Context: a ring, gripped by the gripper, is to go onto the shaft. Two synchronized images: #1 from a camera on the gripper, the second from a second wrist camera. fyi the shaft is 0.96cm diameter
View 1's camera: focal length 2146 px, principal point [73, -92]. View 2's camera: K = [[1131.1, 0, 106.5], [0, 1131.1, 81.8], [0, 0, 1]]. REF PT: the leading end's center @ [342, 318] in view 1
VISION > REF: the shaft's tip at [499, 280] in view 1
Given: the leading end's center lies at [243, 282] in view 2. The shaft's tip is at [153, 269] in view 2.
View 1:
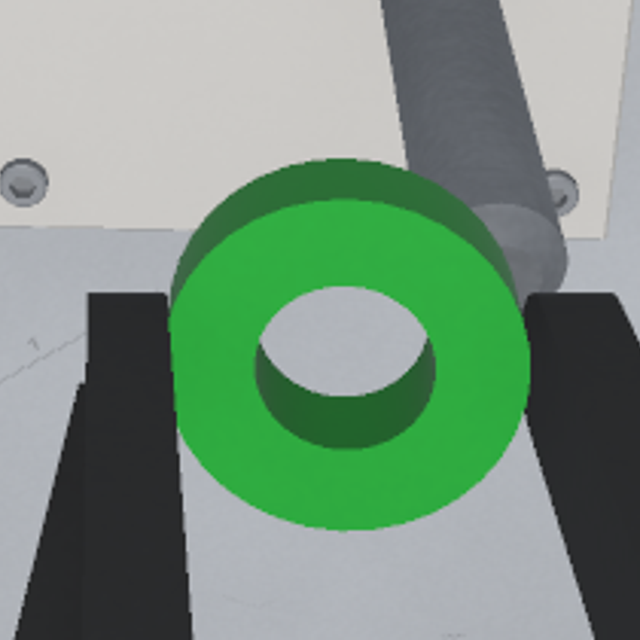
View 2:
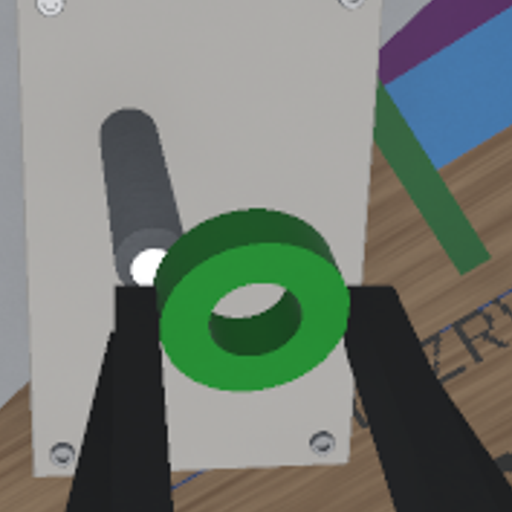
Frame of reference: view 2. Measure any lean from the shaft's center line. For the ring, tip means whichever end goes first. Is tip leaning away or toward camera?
toward

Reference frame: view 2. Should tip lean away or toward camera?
away

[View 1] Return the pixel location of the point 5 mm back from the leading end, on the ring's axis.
[344, 354]

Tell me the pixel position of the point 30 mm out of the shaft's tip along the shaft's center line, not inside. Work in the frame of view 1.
[569, 603]

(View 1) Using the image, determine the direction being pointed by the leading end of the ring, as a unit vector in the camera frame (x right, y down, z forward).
[0.10, -0.27, 0.96]

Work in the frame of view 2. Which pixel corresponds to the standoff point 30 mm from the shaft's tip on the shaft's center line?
[180, 414]

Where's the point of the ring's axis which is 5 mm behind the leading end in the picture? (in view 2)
[252, 309]

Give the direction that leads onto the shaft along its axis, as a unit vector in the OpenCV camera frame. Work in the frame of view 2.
[-0.05, -0.34, 0.94]

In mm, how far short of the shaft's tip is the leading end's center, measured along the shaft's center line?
4.5 mm

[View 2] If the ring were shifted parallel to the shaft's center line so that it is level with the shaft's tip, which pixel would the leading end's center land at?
[237, 265]

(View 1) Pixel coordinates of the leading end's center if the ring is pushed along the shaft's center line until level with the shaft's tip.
[338, 279]
